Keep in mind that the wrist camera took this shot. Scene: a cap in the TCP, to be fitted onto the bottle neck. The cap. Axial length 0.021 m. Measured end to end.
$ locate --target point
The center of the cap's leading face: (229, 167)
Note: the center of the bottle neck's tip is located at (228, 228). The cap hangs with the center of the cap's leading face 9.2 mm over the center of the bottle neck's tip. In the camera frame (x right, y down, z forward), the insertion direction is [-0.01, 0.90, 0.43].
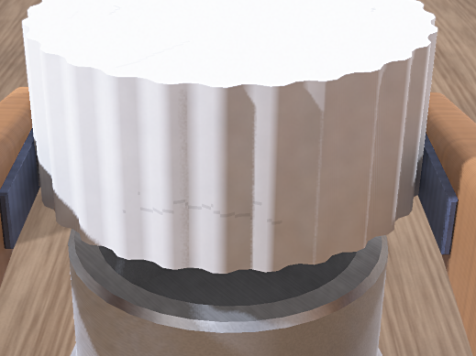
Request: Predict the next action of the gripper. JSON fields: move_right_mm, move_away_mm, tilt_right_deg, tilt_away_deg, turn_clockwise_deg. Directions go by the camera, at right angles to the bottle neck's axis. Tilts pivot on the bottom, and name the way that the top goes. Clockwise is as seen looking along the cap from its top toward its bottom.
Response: {"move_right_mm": 0.0, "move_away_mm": 0.0, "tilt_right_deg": 0, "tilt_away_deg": 0, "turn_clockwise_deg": 0}
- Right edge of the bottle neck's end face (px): (380, 229)
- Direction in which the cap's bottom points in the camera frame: [-0.01, 0.90, 0.43]
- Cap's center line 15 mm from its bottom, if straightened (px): (230, 60)
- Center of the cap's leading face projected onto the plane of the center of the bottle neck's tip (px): (228, 228)
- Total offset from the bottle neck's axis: 0.0 mm
